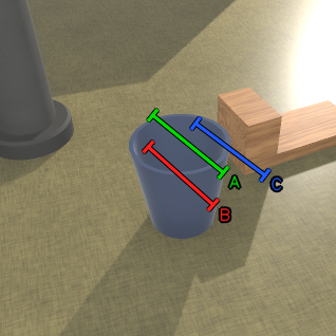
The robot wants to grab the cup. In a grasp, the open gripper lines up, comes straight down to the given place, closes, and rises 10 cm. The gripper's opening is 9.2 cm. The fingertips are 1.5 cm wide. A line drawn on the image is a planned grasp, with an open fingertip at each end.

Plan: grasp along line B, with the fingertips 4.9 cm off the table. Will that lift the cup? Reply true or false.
true
